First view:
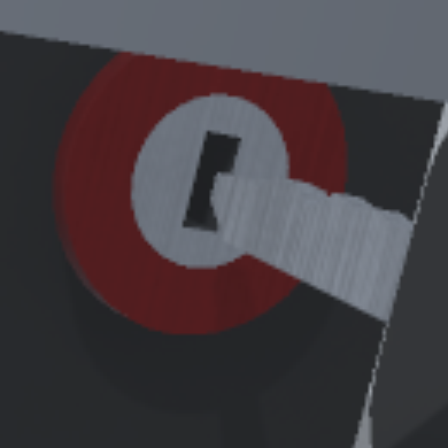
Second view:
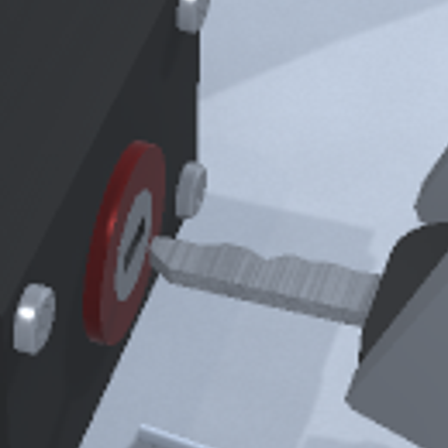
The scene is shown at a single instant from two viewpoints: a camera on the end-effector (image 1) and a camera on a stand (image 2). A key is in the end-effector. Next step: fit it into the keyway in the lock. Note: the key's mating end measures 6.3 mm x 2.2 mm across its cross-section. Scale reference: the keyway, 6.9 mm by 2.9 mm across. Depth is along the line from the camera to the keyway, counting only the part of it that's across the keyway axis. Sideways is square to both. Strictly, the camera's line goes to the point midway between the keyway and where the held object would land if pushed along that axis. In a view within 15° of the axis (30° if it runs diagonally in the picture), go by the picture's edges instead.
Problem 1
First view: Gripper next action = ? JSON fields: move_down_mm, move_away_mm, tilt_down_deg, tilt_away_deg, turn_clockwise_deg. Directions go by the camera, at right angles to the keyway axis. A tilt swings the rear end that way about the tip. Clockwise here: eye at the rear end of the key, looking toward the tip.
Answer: {"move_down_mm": 0.1, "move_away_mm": -0.1, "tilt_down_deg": 0, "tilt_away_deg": 0, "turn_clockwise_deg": 0}
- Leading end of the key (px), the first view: [227, 188]
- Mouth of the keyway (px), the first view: [211, 181]
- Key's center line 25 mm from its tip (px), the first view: [429, 282]
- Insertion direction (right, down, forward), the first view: [-0.58, -0.24, 0.78]
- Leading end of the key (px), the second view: [151, 250]
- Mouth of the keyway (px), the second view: [133, 245]
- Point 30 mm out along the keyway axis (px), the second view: [411, 308]
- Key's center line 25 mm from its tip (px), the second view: [382, 302]
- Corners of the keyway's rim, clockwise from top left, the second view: [143, 214], [144, 233], [123, 276], [123, 256]
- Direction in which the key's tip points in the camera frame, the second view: [-0.94, -0.21, 0.27]
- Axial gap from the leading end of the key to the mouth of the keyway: 0.20 cm
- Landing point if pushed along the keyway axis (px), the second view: [133, 245]
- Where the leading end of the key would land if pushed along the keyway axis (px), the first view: [213, 181]
